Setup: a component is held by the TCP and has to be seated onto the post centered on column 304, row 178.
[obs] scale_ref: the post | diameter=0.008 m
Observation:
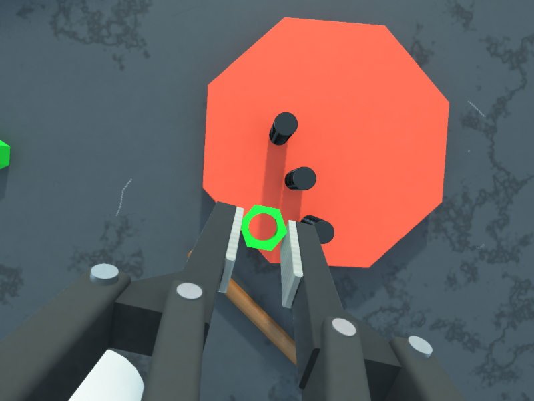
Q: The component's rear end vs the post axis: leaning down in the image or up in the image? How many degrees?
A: 2° up
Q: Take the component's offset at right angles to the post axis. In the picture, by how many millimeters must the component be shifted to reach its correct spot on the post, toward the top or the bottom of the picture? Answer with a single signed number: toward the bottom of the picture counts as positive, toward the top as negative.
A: -15.3 mm
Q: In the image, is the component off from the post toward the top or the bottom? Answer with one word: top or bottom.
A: bottom
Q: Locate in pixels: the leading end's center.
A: (262, 226)
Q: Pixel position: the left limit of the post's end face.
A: (293, 178)
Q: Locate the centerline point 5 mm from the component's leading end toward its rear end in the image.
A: (263, 227)
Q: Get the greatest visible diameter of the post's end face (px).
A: 24
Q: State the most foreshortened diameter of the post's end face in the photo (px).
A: 23
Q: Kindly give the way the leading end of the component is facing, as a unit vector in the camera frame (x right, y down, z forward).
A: [-0.04, 0.01, 1.00]
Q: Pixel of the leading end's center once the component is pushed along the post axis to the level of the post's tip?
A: (262, 225)
